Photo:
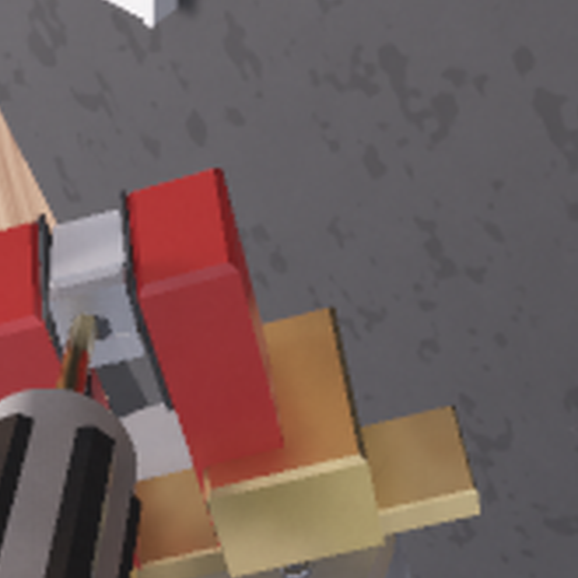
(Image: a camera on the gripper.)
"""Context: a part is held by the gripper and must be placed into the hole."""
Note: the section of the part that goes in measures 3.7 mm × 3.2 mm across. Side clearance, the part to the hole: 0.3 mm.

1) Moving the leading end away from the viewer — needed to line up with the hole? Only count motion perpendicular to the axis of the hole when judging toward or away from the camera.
yes
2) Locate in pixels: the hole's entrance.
(96, 329)
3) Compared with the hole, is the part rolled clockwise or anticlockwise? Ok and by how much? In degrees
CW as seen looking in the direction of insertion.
Can't tell exactly from this view: probably between 12° clockwise and 21° anticlockwise. A closer look or another angle would help.
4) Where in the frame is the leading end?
(85, 324)
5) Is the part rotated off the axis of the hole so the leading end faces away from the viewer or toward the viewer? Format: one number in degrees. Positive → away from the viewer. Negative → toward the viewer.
1
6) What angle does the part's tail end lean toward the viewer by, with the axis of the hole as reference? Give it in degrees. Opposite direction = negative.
1
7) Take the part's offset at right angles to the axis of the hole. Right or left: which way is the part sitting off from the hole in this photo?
left
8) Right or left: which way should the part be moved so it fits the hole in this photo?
right
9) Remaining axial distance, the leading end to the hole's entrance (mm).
0.3 mm
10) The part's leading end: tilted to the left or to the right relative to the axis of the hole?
right
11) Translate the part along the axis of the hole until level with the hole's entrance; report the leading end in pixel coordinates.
(85, 323)
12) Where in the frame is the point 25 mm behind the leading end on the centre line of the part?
(62, 419)
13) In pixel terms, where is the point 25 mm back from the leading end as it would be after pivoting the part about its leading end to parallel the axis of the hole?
(83, 424)
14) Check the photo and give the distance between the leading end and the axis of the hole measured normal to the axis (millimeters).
1.7
